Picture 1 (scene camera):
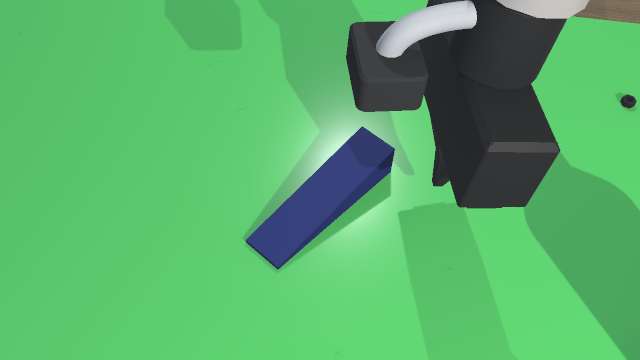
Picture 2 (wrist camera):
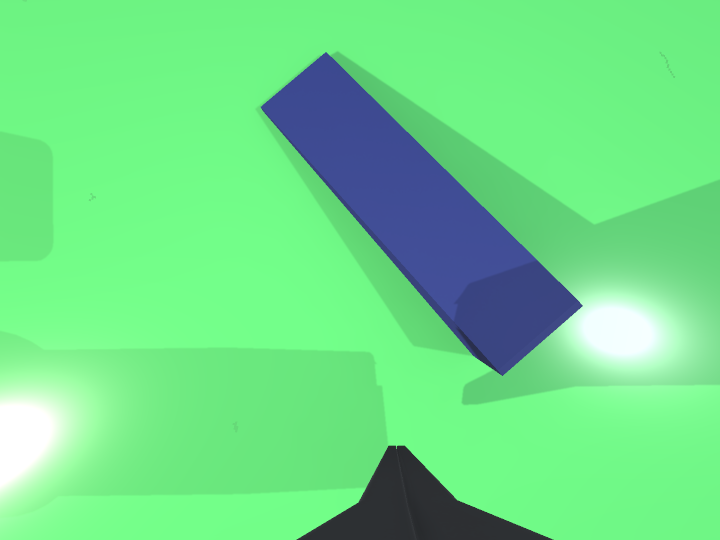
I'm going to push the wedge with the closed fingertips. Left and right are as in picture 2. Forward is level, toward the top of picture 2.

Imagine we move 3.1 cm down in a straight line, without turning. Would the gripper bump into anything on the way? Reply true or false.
true
